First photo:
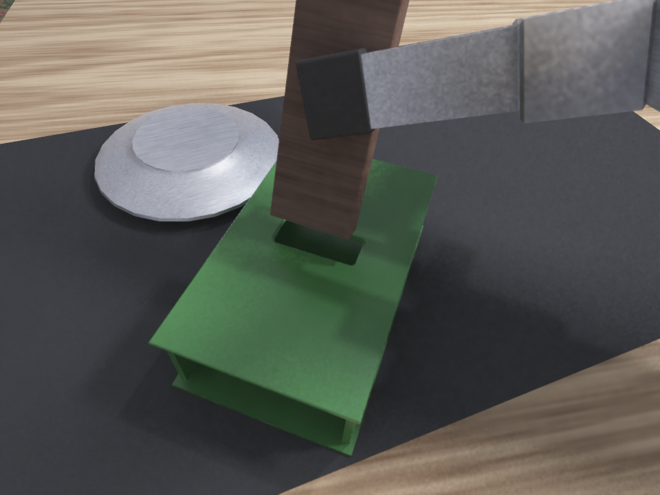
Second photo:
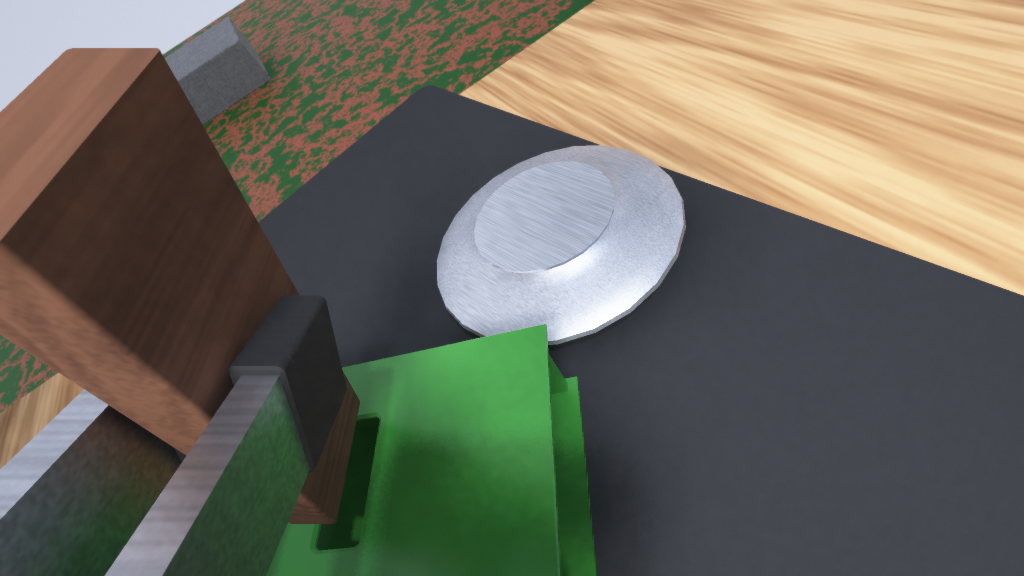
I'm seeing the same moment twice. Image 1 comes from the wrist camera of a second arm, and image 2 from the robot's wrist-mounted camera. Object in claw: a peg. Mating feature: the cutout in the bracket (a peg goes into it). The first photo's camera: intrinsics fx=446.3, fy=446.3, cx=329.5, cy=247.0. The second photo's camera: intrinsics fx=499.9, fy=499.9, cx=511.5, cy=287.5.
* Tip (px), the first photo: (313, 221)
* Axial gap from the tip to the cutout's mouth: 0.0102 m
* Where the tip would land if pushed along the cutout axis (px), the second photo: (350, 468)
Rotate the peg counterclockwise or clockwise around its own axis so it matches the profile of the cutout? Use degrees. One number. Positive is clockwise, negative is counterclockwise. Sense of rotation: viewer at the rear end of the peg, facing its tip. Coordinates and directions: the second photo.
-1
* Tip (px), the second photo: (327, 457)
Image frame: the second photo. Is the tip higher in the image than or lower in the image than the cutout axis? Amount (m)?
Higher, 0.0024 m
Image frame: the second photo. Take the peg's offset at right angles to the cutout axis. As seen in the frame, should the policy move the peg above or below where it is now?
Below
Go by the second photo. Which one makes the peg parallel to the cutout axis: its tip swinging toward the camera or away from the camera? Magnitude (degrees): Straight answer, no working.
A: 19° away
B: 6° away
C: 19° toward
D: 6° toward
C
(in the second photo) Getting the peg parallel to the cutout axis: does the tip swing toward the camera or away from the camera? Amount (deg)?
Toward, 19°
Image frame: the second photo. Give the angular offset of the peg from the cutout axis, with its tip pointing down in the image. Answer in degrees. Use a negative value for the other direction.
8
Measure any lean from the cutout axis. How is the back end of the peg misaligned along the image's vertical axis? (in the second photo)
Tilted up
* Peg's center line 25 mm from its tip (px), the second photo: (295, 421)
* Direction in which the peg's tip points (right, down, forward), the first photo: [-0.17, 0.85, 0.50]
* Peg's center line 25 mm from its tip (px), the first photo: (323, 162)
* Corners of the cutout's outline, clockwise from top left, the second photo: (339, 421), (378, 414), (356, 546), (311, 550)
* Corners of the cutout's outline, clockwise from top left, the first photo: (286, 217), (364, 240), (354, 265), (272, 240)
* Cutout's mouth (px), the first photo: (318, 240)
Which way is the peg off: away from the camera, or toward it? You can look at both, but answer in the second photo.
away
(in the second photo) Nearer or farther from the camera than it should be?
farther
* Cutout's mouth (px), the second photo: (347, 478)
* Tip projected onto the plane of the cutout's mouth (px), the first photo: (313, 238)
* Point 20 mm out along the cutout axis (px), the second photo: (300, 454)
